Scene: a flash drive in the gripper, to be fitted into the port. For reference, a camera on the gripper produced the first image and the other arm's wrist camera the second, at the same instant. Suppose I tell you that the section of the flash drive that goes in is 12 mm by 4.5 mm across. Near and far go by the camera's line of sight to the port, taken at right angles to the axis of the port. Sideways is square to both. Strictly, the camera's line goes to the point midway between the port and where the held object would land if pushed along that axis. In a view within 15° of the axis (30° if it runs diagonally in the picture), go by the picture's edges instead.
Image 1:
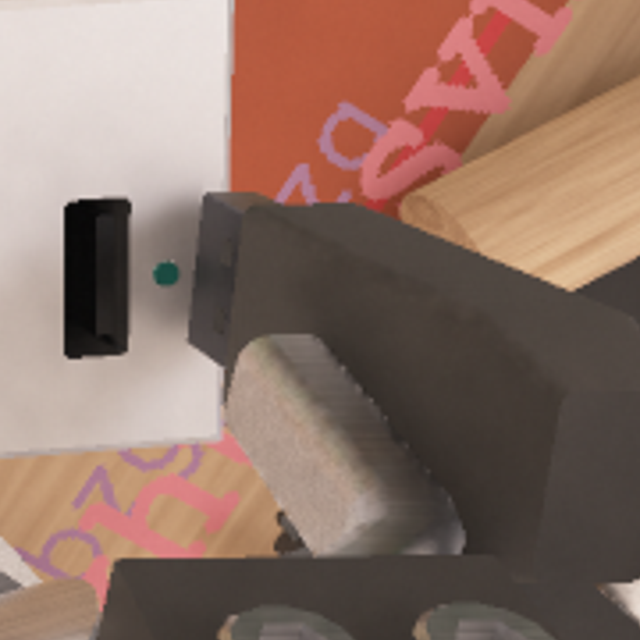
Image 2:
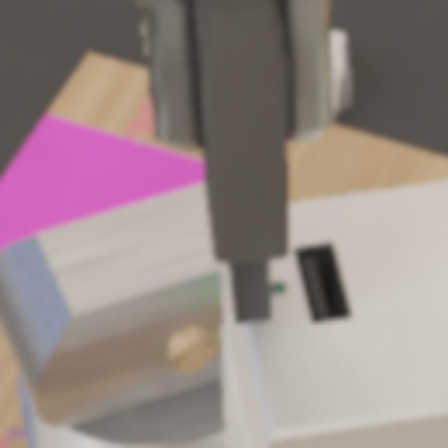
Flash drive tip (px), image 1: [222, 268]
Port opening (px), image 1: [96, 278]
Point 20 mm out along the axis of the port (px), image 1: [197, 341]
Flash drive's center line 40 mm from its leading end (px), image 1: [511, 435]
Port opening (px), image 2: [322, 282]
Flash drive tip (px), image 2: [248, 286]
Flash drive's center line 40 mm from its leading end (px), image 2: [239, 38]
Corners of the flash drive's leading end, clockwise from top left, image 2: [225, 252], [262, 249], [272, 322], [234, 325]
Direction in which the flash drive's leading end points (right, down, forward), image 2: [0.02, 0.69, 0.73]
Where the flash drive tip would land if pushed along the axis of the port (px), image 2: [249, 296]
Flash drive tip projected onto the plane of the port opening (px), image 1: [213, 264]

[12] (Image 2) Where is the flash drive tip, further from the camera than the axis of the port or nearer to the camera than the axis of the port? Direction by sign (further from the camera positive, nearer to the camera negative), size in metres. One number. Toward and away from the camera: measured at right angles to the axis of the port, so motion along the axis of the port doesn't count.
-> -0.002

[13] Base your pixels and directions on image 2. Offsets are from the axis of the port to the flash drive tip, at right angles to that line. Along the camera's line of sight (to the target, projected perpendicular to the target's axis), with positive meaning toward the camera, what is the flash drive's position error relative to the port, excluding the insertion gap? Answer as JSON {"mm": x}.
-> {"mm": 2}

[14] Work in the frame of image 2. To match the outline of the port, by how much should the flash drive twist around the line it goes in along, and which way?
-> Anticlockwise, 4°.

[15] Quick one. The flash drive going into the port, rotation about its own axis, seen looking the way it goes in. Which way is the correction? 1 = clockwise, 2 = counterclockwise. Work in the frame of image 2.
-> 2

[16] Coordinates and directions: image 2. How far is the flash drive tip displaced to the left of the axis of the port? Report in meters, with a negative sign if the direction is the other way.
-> 0.009

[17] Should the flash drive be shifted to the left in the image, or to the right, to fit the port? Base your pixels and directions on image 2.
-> It should be shifted to the right.

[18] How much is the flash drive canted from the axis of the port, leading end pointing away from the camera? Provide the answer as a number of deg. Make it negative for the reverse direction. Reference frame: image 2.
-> -2

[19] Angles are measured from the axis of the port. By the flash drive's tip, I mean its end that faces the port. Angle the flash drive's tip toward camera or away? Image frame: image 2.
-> away

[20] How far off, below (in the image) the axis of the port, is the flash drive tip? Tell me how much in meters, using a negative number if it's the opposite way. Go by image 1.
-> -0.005

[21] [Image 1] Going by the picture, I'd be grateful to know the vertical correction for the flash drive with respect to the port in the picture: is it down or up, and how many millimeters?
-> Down, 5 mm
